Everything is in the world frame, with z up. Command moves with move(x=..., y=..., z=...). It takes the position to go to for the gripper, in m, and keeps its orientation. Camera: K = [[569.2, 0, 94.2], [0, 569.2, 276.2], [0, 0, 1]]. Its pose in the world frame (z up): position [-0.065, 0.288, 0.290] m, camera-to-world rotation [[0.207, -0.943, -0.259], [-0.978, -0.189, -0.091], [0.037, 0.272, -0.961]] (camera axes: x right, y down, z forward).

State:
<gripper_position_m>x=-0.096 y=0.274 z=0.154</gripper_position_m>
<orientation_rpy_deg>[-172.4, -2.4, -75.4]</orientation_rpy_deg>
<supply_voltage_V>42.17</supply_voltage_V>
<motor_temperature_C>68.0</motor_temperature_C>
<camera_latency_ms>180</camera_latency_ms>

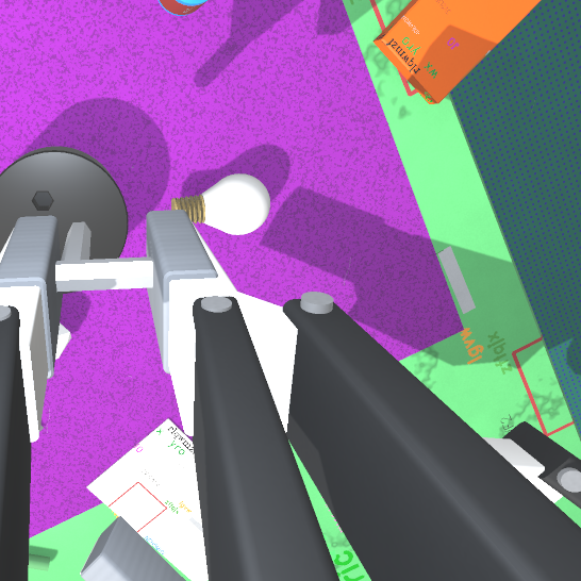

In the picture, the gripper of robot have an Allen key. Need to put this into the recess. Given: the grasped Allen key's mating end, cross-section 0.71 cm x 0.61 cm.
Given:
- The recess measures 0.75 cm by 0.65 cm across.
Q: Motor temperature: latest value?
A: 68.0 C
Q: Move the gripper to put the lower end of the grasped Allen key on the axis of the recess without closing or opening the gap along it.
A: move(x=-0.095, y=0.288, z=0.154)
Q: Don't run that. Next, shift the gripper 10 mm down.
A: move(x=-0.096, y=0.274, z=0.144)
